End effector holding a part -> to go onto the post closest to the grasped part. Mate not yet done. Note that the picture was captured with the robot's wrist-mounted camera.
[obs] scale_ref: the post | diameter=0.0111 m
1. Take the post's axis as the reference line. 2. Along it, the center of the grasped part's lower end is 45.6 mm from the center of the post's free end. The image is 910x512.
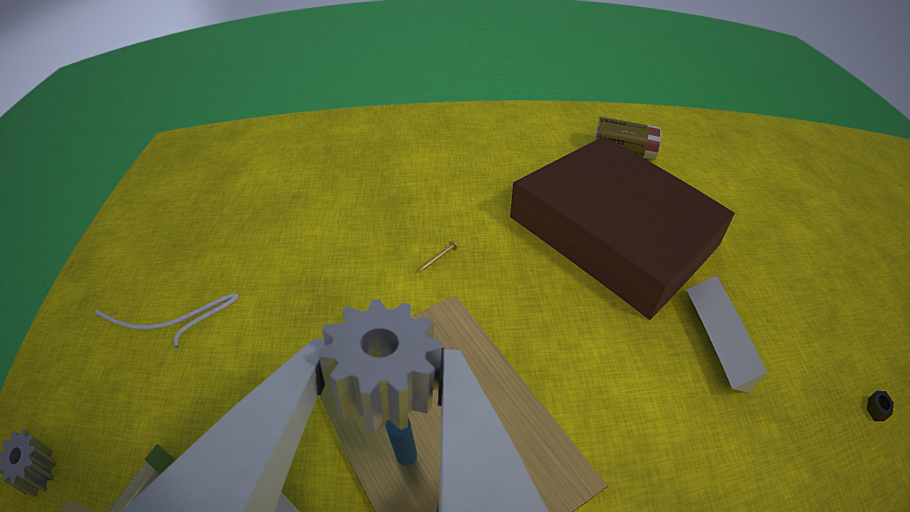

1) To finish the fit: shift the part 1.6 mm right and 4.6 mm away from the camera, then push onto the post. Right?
No. Swing the part's rear end 6.4° left and 4.5° towards the camera, pivoting on its bottom. Then make that move, and push it straight on.
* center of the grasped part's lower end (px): (382, 383)
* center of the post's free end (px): (397, 424)
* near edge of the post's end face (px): (401, 435)
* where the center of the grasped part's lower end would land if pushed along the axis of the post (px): (396, 434)
